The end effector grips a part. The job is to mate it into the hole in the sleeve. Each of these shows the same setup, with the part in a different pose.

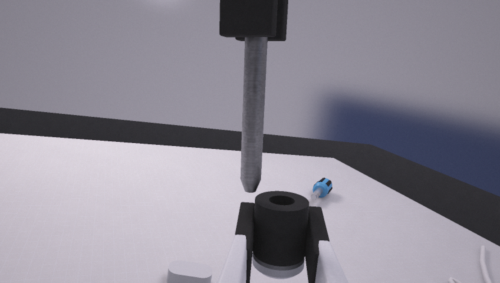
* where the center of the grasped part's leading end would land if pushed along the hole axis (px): (249, 199)
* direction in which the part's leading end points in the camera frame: [-0.03, 0.97, 0.22]

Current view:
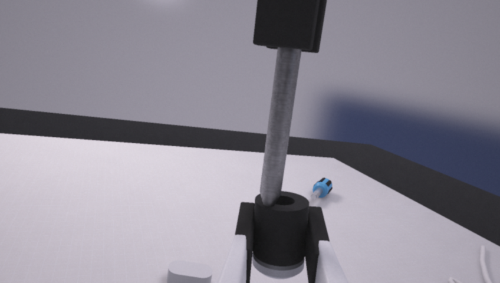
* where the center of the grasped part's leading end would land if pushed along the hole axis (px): (268, 204)
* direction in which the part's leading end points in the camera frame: [-0.11, 0.96, 0.25]

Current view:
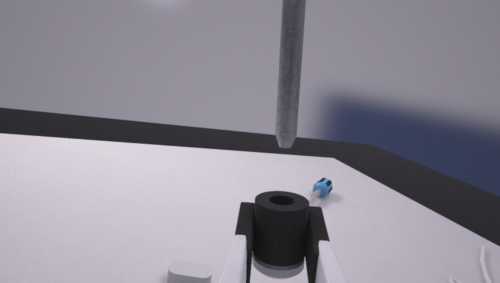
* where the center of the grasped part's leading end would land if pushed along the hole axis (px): (281, 200)
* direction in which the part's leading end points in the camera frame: [-0.03, 0.97, 0.22]

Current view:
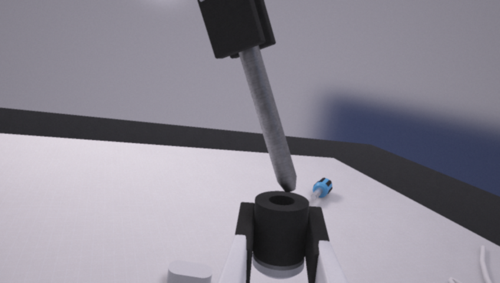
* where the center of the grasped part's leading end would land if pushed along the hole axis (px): (289, 197)
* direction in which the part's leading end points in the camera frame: [0.29, 0.94, 0.15]

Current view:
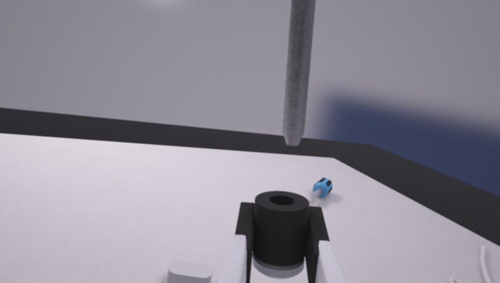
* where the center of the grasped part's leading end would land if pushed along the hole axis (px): (288, 202)
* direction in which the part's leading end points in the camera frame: [-0.03, 0.96, 0.29]

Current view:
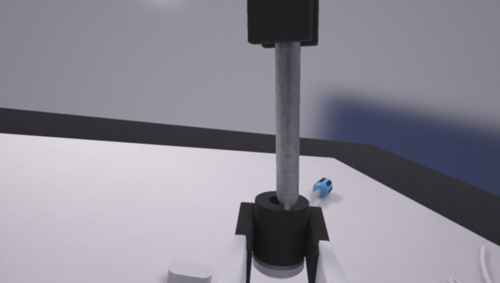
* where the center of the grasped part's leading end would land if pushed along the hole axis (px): (287, 210)
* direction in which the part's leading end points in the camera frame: [0.03, 0.96, 0.28]

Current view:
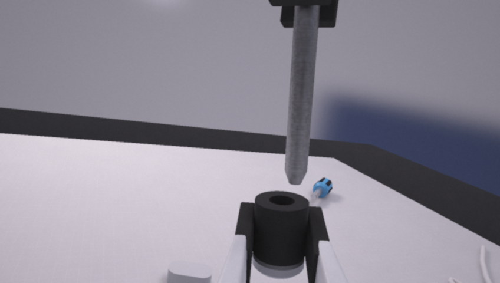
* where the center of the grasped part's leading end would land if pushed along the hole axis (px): (293, 209)
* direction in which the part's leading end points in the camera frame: [-0.03, 0.97, 0.22]

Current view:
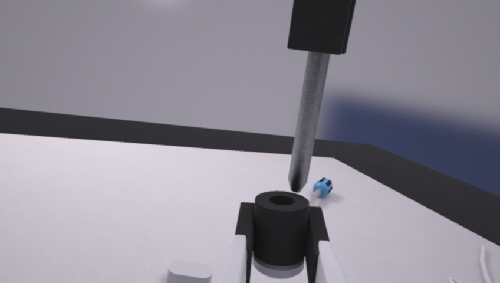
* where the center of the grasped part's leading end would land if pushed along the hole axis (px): (295, 192)
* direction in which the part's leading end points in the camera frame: [-0.10, 0.94, 0.33]
